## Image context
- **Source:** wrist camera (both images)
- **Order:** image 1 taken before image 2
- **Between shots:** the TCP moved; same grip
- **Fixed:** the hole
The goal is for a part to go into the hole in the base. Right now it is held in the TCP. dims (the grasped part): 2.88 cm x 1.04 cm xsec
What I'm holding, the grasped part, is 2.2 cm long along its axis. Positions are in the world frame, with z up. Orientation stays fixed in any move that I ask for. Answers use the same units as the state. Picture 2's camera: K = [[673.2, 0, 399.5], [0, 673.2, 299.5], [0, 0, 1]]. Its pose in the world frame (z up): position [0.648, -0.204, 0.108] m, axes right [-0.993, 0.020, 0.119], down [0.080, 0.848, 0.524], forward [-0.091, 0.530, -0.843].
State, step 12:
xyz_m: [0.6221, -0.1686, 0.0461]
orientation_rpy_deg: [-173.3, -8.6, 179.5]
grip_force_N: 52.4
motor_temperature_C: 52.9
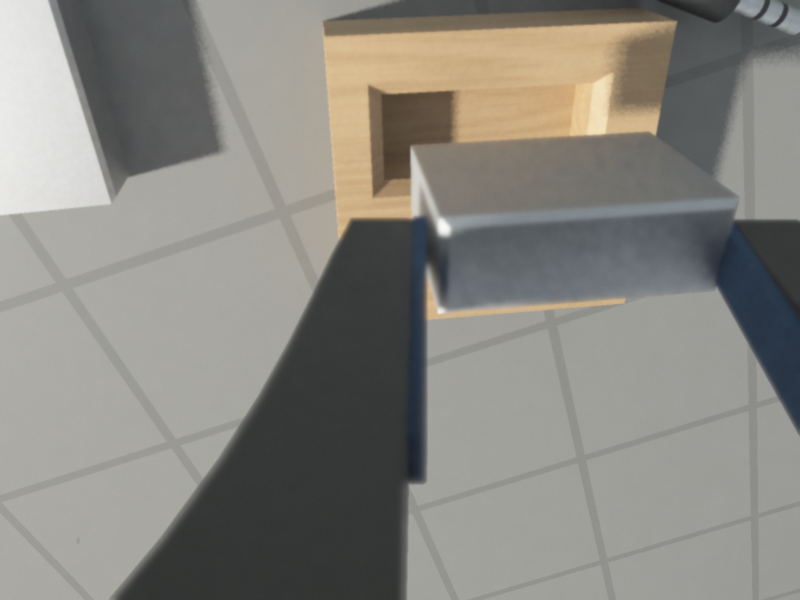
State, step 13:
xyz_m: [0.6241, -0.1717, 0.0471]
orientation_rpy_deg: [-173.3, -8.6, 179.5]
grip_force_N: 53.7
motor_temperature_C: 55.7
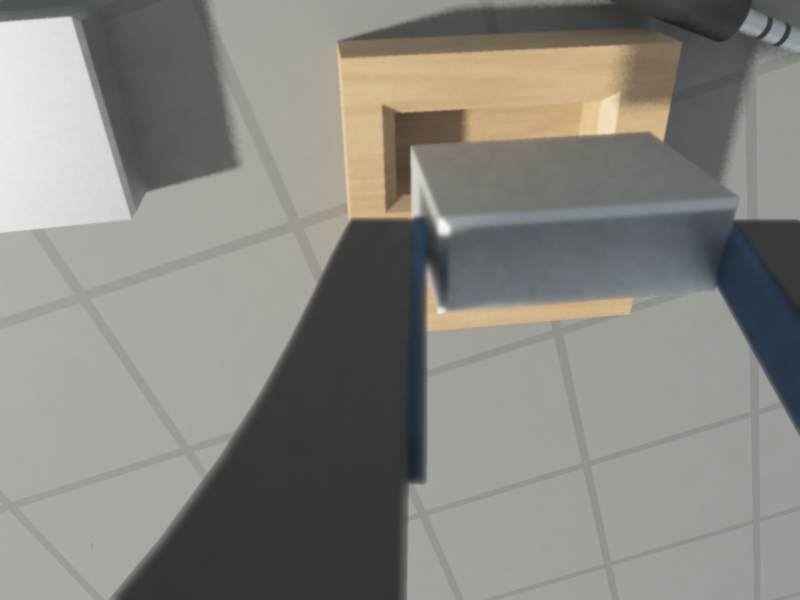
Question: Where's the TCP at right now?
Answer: [0.6241, -0.1717, 0.0471]
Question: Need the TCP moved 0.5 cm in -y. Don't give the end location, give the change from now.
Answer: [0.0000, -0.0050, 0.0000]
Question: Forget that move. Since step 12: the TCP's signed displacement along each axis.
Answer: [0.0020, -0.0031, 0.0010]
